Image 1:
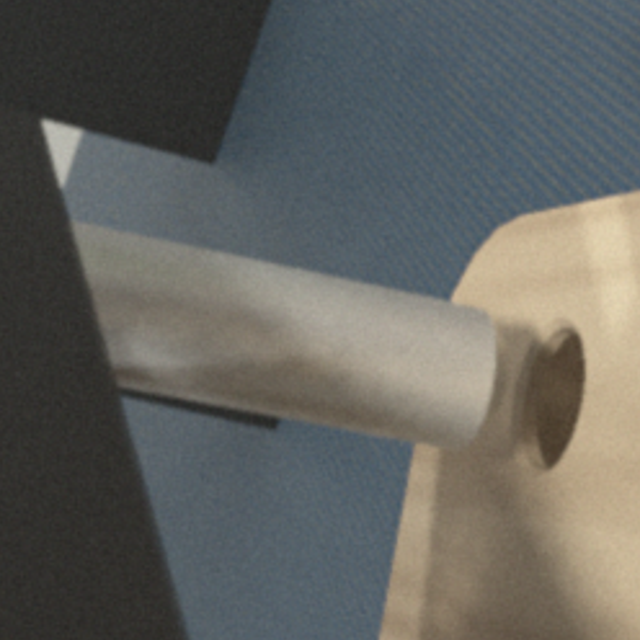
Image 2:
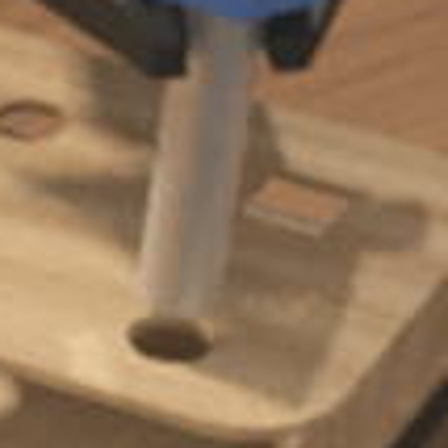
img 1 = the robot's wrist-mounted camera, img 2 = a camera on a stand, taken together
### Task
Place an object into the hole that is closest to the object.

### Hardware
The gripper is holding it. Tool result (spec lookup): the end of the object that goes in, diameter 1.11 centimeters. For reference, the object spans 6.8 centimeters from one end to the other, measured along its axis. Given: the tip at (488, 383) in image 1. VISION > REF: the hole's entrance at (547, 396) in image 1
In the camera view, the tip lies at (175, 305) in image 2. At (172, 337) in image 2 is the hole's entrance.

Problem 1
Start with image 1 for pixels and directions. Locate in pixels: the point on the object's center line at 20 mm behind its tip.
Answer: (249, 334)

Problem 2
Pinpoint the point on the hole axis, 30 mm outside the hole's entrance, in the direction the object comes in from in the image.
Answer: (197, 311)

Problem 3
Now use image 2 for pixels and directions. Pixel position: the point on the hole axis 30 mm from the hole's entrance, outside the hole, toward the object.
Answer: (187, 146)

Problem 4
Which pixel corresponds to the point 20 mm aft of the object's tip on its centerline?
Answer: (196, 178)

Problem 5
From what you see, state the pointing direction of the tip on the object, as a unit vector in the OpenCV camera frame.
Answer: [-0.08, 0.74, 0.66]

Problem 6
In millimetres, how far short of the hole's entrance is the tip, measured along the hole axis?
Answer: 5.3 mm

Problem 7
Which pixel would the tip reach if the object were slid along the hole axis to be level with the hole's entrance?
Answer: (173, 337)

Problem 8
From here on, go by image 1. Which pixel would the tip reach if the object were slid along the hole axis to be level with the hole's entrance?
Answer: (547, 397)

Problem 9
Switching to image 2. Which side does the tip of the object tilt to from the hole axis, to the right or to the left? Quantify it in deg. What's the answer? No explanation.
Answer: 4° left

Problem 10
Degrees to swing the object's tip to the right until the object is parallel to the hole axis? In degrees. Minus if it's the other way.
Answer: 4
